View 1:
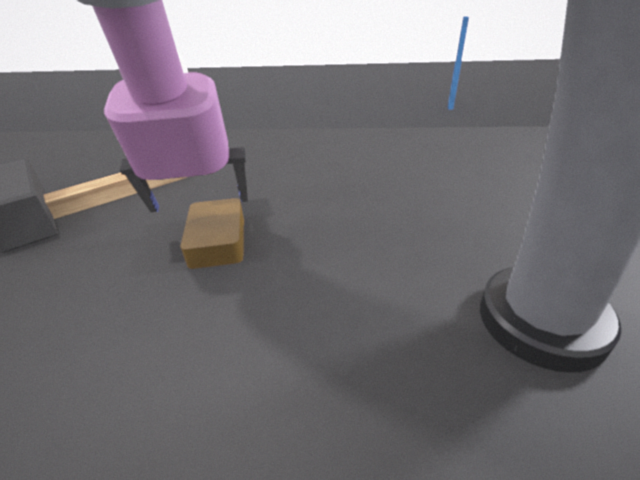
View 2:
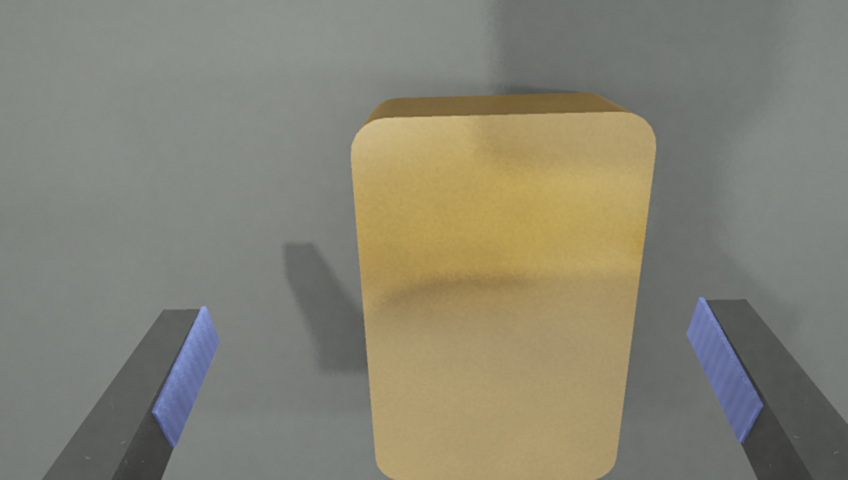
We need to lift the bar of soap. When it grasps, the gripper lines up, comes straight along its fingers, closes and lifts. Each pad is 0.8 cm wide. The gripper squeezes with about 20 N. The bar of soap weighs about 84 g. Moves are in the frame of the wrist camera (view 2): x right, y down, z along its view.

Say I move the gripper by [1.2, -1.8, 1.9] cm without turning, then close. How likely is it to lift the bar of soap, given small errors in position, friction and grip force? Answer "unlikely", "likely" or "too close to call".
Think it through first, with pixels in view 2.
Open fingertips: [305, 219] and [704, 210]
Their height above the table: 1.4 cm
Way in: clear.
The fingers overlap it by 1.1 cm from their tips.
Width at the pads: 5.2 cm
Once gripped, the pads press on it head-on.
Weight: about 84 g
Center of mass: [492, 295]
The pads can hold that.
Answer: likely

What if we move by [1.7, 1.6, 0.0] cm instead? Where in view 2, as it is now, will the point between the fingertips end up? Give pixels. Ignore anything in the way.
[550, 414]
